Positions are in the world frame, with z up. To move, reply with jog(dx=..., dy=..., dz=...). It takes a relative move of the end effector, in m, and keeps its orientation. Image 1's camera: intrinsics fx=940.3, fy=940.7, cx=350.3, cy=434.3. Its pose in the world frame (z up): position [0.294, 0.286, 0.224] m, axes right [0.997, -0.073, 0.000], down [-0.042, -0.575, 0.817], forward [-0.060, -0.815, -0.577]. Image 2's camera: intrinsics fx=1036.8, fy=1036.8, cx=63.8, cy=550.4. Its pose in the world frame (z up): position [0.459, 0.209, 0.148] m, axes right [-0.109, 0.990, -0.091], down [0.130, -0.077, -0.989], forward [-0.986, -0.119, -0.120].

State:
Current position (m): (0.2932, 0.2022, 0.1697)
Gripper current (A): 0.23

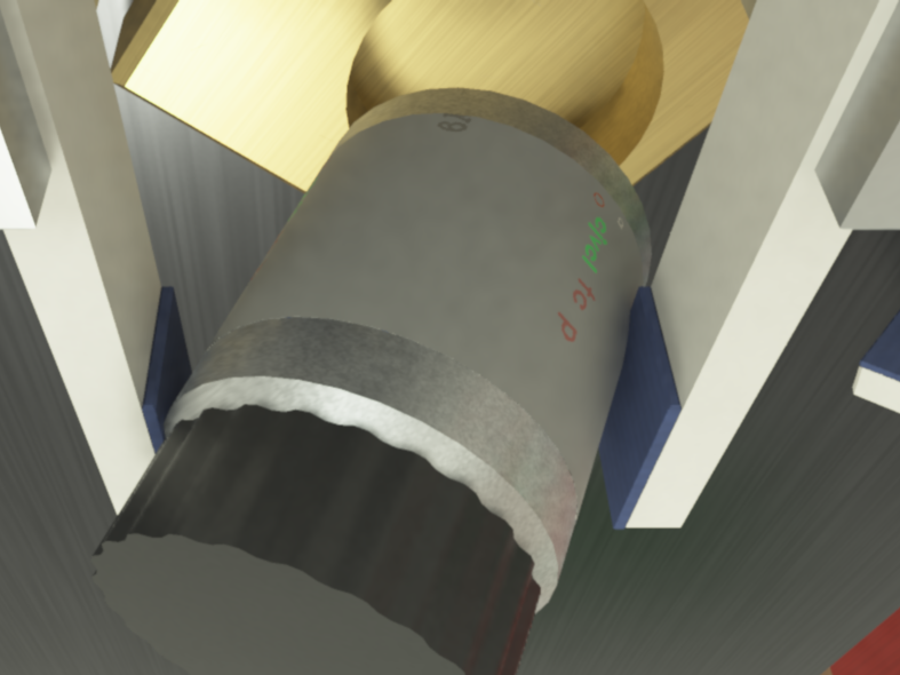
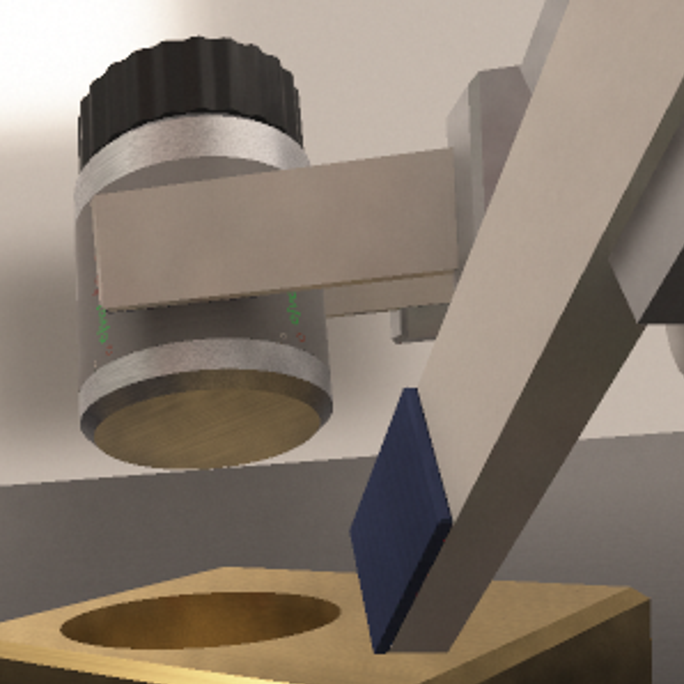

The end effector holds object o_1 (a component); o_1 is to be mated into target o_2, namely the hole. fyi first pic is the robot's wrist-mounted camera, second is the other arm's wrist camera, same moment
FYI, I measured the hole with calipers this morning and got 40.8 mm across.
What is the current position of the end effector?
(0.2932, 0.2022, 0.1697)

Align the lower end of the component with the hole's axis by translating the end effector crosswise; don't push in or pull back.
jog(dx=0.0046, dy=-0.0032, dz=0.0000)
